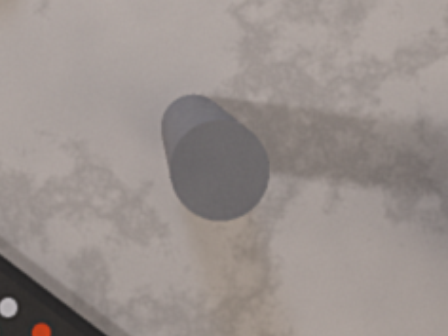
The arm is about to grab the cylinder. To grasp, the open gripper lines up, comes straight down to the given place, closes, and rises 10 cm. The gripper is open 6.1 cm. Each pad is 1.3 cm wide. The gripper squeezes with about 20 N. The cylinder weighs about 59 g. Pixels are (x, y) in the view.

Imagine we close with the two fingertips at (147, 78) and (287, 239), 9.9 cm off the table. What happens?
It's held firmly, and lifts cleanly.
